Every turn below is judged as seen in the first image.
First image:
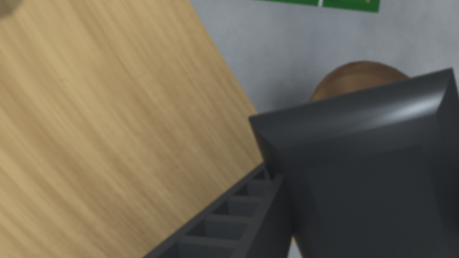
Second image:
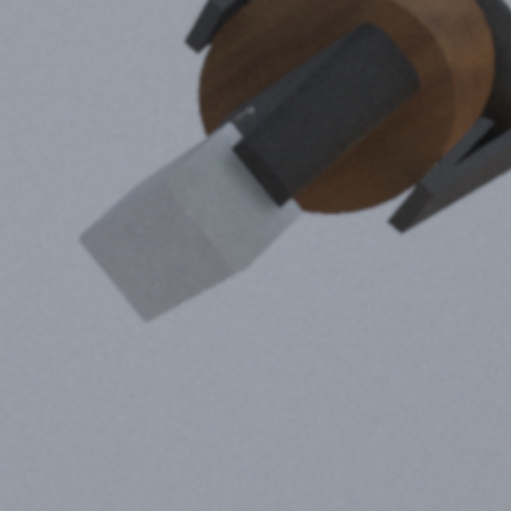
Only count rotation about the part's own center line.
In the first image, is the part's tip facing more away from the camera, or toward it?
Away

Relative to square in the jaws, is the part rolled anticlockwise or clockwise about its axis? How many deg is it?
15 deg anticlockwise

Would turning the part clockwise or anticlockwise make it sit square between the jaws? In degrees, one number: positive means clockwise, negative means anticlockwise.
15
